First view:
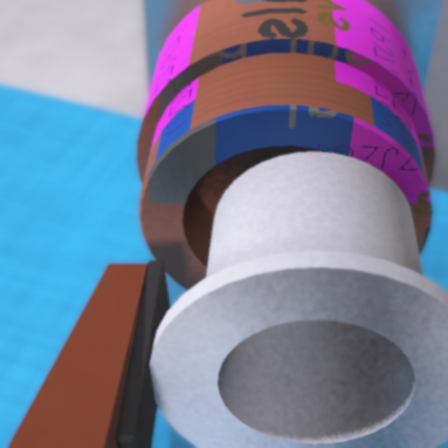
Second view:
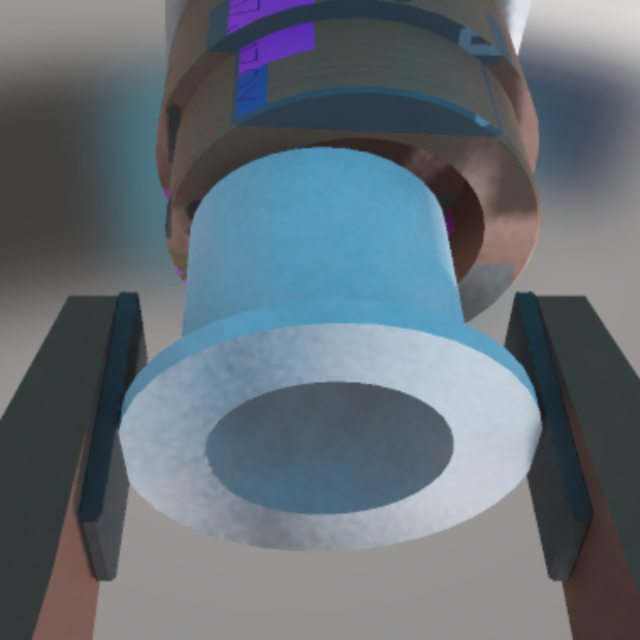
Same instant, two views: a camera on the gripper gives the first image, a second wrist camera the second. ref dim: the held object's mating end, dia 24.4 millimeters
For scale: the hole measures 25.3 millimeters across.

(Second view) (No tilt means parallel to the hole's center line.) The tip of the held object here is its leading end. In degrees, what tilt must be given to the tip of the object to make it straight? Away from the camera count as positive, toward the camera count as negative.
+2°
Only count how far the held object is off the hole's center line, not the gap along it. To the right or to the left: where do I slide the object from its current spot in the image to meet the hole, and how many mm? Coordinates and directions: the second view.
To the right, 3.4 mm
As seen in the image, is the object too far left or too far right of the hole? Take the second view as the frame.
Too far left
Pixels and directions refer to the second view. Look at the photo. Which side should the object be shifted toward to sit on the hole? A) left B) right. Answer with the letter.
B
